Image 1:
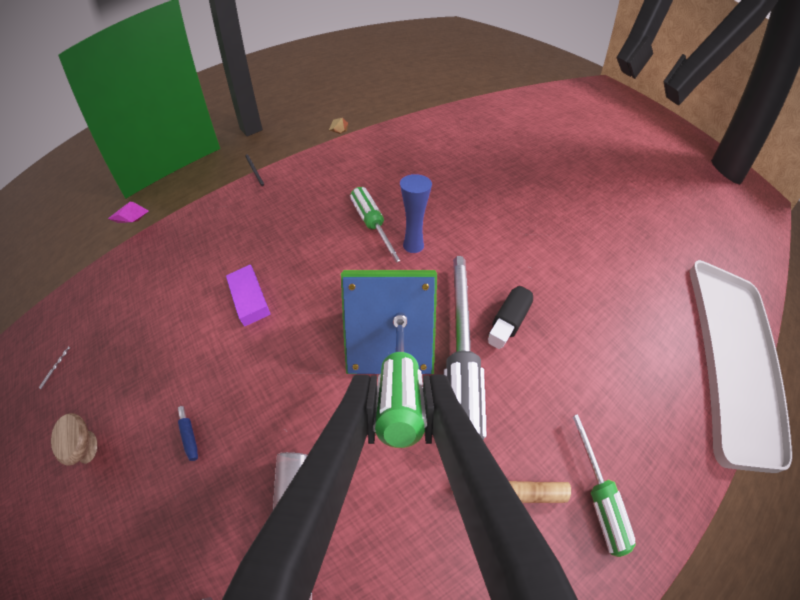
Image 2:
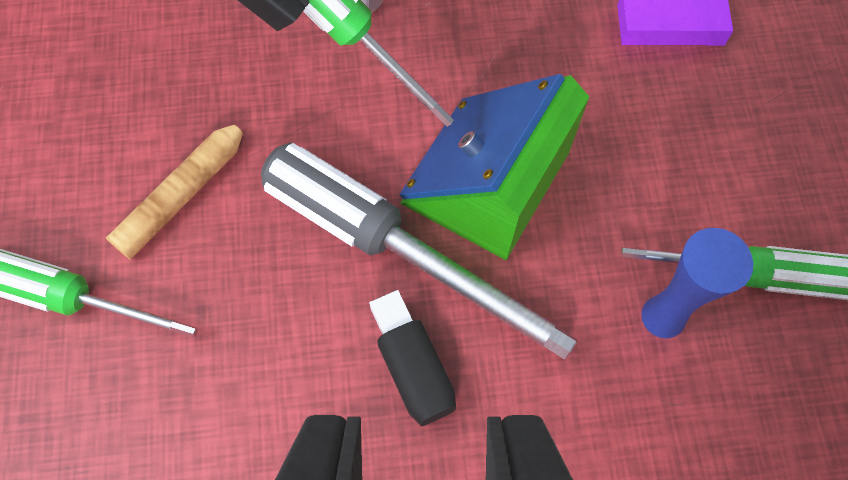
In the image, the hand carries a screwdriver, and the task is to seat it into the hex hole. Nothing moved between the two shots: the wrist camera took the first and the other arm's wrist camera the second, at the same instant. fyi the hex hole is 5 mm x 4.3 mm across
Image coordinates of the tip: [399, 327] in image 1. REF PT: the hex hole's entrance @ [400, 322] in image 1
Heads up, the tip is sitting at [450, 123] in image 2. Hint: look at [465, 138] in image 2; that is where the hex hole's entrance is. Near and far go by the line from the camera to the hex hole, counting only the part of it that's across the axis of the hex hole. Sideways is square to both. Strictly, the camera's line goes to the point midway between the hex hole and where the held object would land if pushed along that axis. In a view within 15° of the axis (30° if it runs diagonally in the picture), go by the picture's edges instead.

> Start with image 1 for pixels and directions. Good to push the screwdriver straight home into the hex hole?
Yes. It's lined up and straight, so slide it straight in.
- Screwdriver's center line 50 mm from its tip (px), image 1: [399, 367]
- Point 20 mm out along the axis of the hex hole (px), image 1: [400, 334]
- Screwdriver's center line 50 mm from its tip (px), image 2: [358, 31]
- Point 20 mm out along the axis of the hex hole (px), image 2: [431, 104]
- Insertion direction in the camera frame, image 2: [0.67, 0.60, 0.43]
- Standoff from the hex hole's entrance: 9.2 mm
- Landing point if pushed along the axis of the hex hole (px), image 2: [465, 138]
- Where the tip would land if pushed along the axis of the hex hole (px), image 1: [399, 322]
